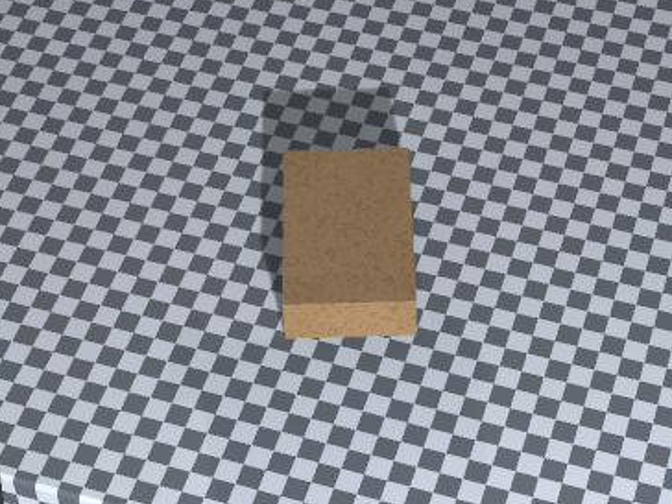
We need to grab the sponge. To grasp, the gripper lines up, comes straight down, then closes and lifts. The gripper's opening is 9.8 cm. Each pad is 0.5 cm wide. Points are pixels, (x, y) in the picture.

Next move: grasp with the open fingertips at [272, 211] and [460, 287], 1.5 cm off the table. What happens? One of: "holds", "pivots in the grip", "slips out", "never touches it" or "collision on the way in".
holds
